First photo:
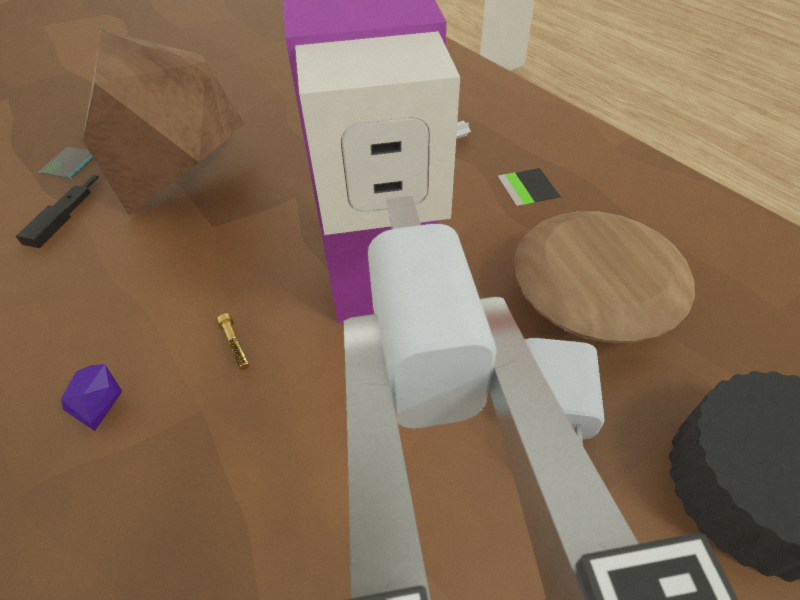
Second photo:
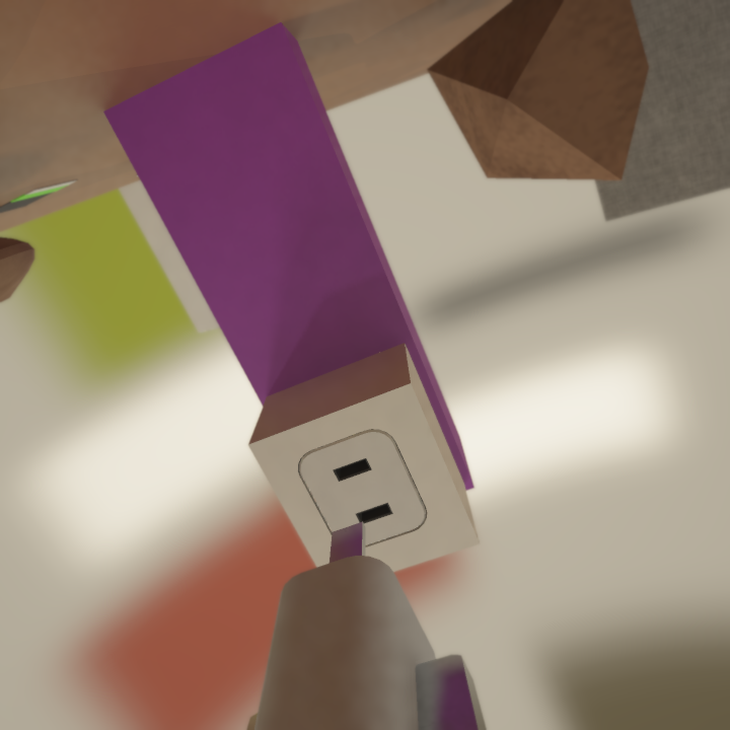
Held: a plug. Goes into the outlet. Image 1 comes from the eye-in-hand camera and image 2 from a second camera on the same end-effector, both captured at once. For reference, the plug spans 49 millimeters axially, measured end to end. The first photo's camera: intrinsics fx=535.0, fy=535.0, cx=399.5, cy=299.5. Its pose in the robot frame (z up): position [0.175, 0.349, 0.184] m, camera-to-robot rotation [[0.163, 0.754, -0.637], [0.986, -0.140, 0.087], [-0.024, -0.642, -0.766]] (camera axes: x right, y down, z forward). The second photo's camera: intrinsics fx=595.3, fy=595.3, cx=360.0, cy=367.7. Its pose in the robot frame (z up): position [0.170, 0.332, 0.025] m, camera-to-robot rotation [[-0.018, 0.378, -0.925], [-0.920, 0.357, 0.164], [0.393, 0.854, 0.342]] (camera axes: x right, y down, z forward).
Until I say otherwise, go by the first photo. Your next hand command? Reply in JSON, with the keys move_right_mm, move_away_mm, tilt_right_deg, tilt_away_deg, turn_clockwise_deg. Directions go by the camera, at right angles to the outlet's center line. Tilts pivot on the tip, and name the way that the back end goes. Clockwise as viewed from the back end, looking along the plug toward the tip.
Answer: {"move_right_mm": 0.0, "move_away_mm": 0.0, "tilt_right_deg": 0, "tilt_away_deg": 0, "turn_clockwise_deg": 0}
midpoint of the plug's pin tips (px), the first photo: (399, 219)
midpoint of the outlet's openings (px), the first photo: (387, 168)
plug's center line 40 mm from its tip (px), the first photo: (432, 351)
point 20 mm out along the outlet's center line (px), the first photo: (399, 216)
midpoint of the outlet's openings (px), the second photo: (363, 492)
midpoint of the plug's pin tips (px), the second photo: (362, 553)
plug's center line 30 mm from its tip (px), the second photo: (358, 689)
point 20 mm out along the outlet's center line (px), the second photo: (362, 550)
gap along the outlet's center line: 20.9 mm
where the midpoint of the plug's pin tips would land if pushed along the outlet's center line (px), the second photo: (363, 492)
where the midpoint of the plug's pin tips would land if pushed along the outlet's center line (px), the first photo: (387, 168)
